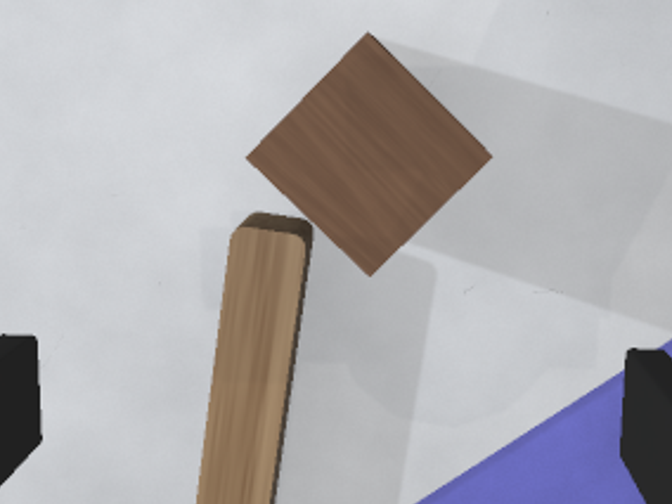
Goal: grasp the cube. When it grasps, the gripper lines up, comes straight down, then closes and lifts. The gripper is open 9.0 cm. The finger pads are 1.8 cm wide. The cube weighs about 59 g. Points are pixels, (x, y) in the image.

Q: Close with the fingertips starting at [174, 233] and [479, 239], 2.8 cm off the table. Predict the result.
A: It slips out as the fingers close.
